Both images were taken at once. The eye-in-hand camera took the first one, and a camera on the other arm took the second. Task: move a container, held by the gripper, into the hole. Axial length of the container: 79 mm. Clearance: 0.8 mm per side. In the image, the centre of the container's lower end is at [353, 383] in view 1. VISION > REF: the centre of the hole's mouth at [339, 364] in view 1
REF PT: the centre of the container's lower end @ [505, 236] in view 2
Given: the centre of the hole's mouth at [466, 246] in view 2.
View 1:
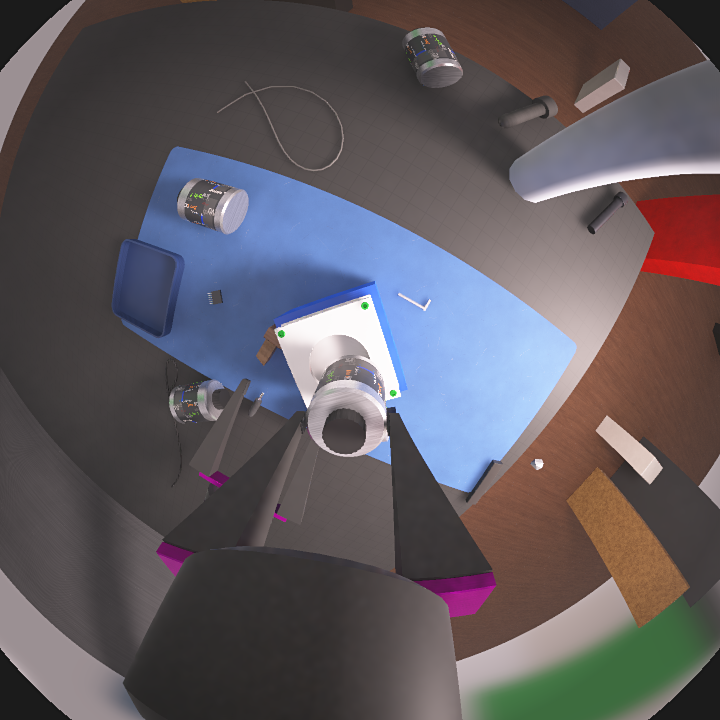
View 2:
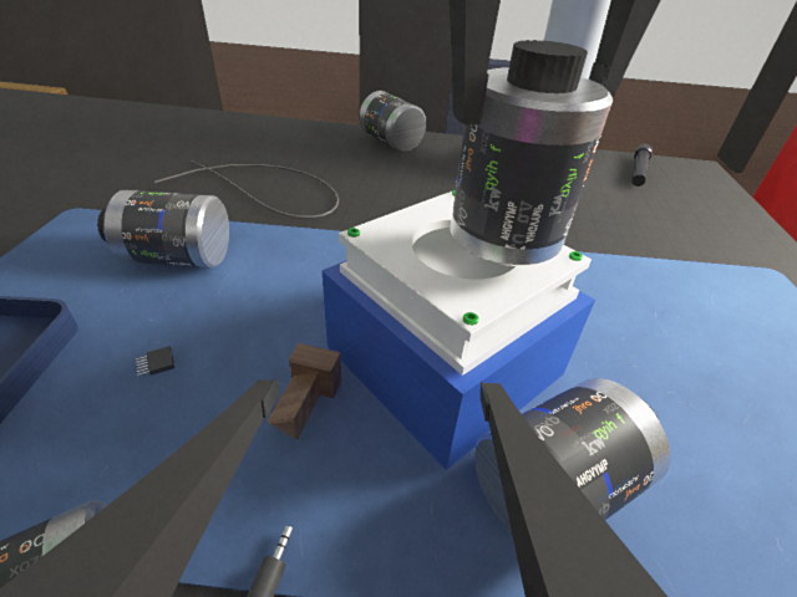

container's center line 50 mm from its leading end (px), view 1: [347, 413]
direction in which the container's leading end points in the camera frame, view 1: [0.05, -0.32, 0.95]
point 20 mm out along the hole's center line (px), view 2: [472, 210]
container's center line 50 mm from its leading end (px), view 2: [530, 128]
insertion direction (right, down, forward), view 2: [-0.05, 0.77, 0.64]
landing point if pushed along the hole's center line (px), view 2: [500, 255]
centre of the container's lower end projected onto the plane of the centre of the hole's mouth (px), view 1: [353, 378]
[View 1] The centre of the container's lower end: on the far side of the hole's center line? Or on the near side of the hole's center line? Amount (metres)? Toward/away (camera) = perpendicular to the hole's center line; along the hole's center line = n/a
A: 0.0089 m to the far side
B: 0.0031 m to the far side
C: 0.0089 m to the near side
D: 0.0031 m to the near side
A
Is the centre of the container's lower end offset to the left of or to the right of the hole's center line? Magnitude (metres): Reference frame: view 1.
right, 0.0150 m
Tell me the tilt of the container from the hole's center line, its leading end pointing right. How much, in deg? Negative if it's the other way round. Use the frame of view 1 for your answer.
-0.3
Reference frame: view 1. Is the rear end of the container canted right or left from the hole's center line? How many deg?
right, 0.3 degrees
